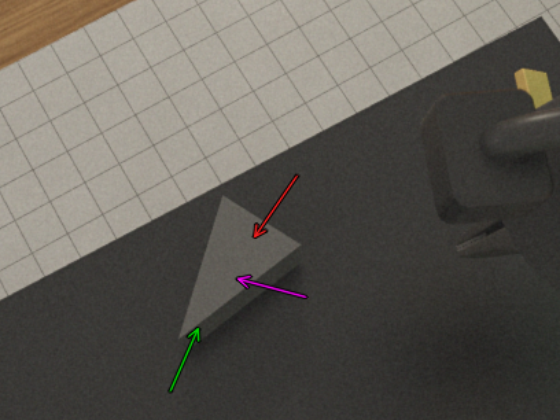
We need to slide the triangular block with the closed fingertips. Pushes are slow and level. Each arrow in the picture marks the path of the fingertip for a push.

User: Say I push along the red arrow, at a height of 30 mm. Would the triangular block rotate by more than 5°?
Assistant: No.
